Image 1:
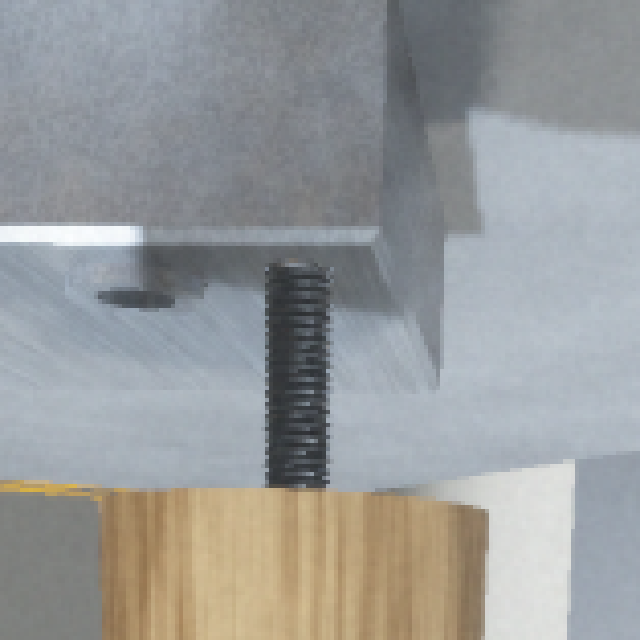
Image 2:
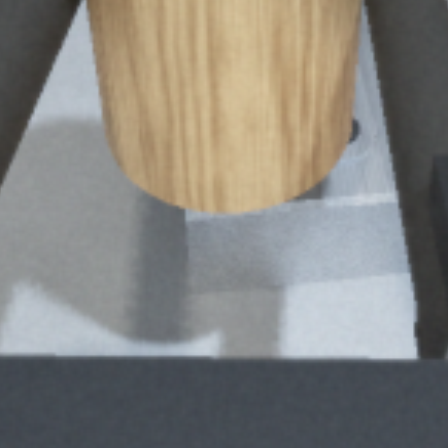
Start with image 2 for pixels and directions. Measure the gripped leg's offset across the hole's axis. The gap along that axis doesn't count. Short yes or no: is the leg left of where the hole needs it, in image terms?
Yes
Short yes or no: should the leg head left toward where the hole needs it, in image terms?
No
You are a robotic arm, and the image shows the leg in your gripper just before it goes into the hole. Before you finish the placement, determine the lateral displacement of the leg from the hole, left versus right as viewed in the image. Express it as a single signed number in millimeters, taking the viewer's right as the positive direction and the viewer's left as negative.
-15.8 mm
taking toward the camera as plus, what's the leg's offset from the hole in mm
+14.3 mm
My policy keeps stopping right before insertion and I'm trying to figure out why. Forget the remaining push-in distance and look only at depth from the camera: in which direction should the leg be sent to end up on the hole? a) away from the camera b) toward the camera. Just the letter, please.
a
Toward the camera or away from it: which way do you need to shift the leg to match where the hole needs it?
Away
